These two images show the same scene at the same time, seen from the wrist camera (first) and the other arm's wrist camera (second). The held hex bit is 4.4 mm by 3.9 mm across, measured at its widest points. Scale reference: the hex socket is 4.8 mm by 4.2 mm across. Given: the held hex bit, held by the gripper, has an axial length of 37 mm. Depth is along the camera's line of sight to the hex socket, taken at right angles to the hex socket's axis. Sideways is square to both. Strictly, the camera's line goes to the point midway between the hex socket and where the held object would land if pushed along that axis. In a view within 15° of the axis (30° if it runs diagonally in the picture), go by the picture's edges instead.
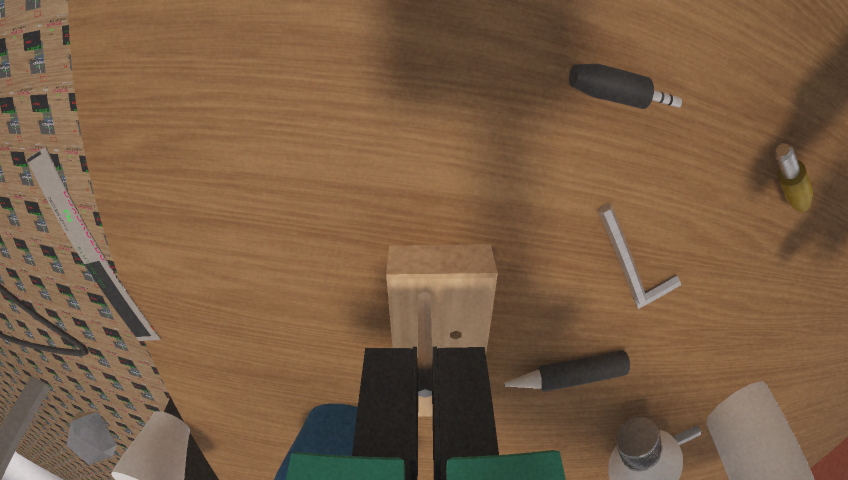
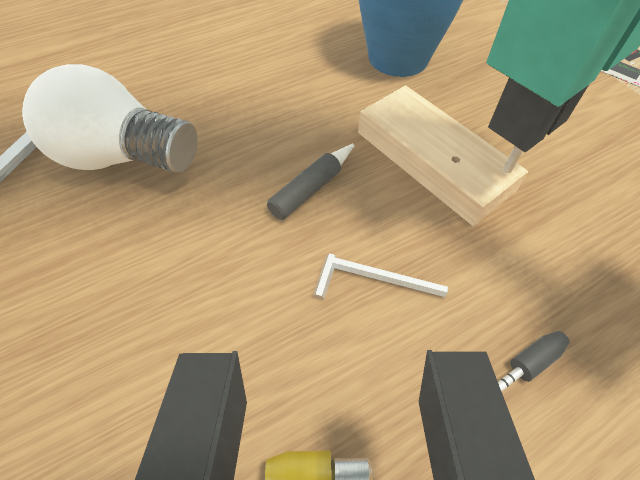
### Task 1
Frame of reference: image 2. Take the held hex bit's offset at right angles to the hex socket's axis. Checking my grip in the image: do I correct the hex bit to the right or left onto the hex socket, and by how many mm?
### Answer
Left, 24 mm
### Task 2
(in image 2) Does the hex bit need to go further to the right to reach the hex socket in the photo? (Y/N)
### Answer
N
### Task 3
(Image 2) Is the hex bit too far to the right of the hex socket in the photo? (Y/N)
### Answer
Y
